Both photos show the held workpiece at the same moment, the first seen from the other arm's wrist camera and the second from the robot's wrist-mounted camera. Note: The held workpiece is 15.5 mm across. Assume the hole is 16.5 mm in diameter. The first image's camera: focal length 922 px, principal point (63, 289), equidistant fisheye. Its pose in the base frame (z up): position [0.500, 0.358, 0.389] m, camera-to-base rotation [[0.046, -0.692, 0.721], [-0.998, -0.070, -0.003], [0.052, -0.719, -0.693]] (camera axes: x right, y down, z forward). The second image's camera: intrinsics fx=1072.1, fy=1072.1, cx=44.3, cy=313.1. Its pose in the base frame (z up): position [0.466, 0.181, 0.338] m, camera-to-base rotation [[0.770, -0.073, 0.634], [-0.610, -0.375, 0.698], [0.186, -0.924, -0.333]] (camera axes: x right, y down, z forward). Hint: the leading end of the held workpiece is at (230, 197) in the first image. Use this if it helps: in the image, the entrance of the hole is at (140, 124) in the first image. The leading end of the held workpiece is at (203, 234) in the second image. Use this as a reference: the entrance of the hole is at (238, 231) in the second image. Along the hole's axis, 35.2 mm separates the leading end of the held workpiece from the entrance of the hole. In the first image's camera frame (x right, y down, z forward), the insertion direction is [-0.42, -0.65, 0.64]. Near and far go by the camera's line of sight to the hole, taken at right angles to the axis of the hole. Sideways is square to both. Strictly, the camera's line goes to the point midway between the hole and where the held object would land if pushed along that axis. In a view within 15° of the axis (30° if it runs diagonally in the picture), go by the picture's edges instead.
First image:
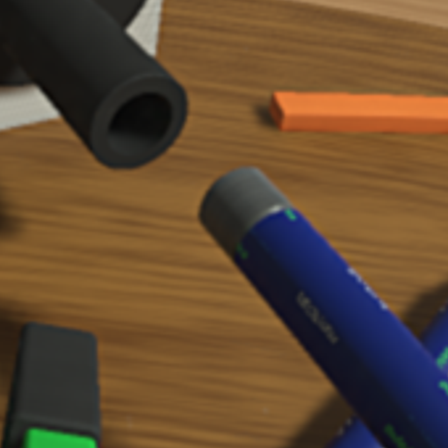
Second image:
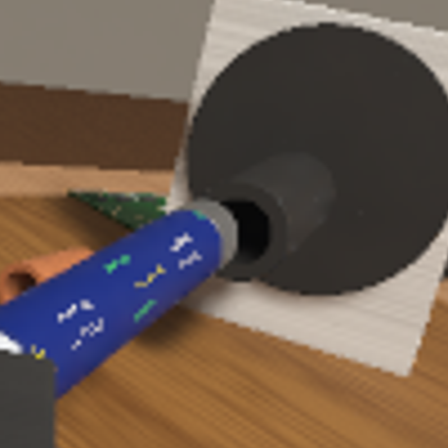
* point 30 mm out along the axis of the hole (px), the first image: (212, 203)
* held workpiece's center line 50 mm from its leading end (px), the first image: (390, 382)
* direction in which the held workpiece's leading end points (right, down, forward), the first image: [-0.42, -0.65, 0.63]
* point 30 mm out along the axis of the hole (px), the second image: (205, 255)
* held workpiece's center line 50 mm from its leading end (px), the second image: (125, 287)
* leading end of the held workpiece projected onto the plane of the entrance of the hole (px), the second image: (242, 209)
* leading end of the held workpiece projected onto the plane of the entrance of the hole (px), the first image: (141, 102)
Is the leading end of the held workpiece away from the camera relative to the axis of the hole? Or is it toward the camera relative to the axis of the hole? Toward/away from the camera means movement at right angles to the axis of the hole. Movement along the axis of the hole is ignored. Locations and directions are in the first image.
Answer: toward
